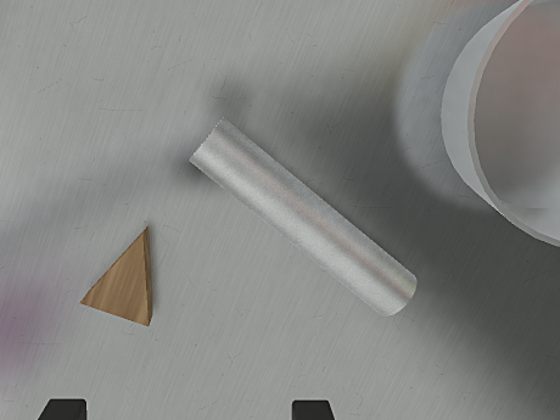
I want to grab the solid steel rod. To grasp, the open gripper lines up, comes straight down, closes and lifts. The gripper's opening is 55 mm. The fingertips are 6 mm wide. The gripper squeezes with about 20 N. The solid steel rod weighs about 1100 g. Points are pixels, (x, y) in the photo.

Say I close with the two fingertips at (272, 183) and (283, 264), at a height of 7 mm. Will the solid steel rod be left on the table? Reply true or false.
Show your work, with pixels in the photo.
Way in: a finger hits the solid steel rod at (270, 189).
Answer: true
